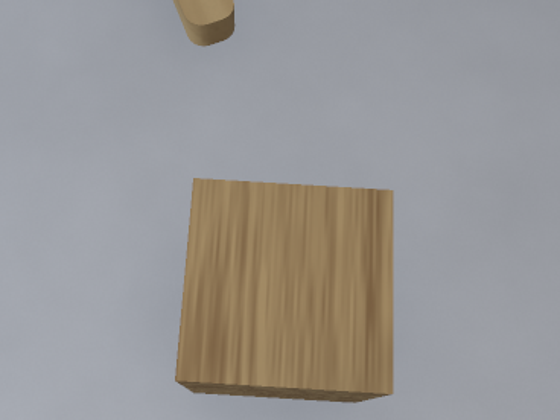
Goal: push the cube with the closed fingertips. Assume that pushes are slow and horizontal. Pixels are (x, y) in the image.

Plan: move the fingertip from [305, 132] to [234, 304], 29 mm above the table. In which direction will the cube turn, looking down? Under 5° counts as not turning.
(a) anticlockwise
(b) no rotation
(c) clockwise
a
